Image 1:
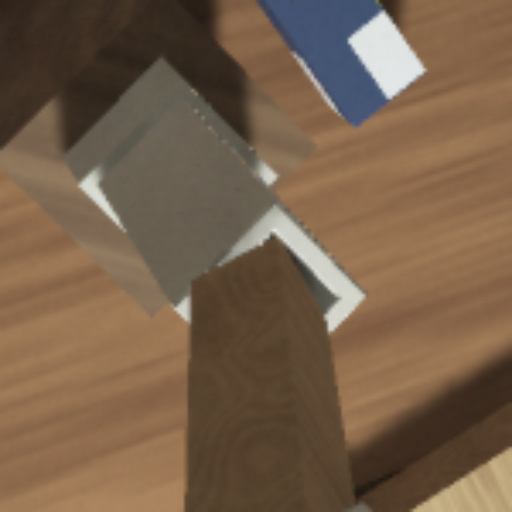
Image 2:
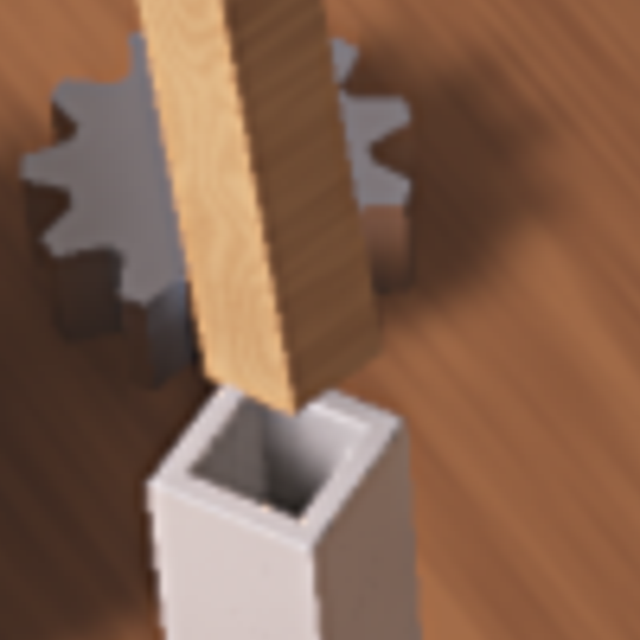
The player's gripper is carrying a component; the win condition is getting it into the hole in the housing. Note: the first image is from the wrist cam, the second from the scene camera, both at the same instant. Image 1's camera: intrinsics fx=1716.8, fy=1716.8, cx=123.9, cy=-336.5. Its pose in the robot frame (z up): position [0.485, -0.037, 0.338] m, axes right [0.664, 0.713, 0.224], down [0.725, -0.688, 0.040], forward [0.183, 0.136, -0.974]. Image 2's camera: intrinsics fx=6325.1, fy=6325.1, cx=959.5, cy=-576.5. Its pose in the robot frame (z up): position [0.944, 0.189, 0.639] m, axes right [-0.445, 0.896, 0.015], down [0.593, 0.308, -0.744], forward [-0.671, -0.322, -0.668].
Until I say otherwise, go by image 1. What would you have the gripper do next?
Swing the component's rear end 16° to the right, pivoting on its tip. Roll it 13° anticlockwise, as seen from its rear end. Shift the component 4 mm to the right and 3 mm toward the bottom of the picture. Then slide it straight in.
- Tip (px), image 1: (258, 300)
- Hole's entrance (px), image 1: (271, 301)
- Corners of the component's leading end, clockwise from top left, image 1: (190, 281), (277, 234), (326, 320), (239, 366)
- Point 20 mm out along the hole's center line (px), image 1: (322, 366)
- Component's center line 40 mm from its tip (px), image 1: (269, 463)
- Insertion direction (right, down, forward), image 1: [-0.22, -0.04, 0.97]
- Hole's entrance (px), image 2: (278, 450)
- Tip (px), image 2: (295, 364)
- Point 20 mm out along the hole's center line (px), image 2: (267, 324)
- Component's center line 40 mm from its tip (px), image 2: (237, 38)
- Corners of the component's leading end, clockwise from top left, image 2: (207, 375), (296, 313), (383, 353), (294, 416)
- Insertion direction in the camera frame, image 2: [-0.02, 0.74, 0.67]
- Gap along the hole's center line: 7 mm
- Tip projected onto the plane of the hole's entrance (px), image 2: (299, 411)
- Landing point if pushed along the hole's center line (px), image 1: (241, 278)
